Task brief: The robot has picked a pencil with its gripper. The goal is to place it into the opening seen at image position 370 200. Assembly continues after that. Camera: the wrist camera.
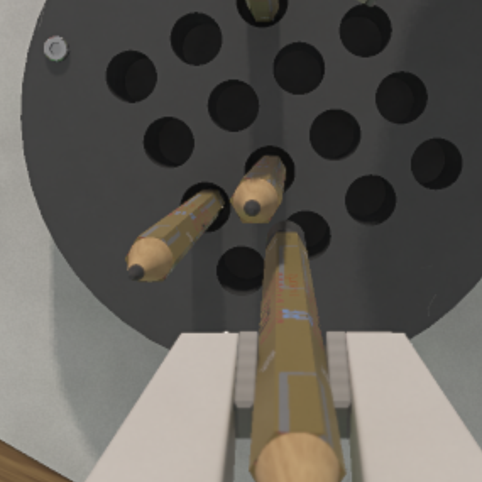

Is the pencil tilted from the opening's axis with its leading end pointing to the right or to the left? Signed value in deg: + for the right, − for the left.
-1
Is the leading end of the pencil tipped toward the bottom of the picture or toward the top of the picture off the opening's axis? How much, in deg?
up, 2 degrees
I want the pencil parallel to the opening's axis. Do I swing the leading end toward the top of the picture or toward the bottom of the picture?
down
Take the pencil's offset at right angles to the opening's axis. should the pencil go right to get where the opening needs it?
yes
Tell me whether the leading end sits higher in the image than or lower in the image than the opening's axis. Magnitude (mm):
lower, 5.3 mm
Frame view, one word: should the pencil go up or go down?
up
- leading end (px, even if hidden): [285, 238]
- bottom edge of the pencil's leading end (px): [285, 253]
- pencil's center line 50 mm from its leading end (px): [287, 284]
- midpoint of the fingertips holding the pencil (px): [292, 347]
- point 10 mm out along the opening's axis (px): [373, 203]
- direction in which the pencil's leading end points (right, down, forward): [0.02, -0.18, 0.98]
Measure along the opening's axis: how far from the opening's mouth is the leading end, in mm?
Unclear from nearly end-on: roughly 32 to 58 mm. A side view would help.
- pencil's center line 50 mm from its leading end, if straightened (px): [283, 273]
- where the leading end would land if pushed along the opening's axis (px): [286, 219]
